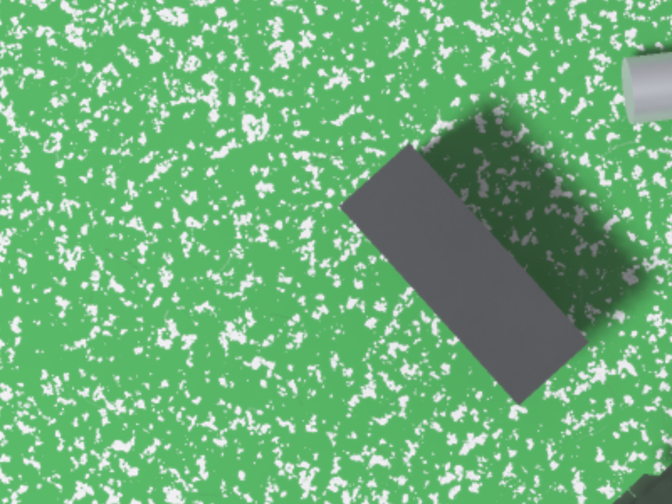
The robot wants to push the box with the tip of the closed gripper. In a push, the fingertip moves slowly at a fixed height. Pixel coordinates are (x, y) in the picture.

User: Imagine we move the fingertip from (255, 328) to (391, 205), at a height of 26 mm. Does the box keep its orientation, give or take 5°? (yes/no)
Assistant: no
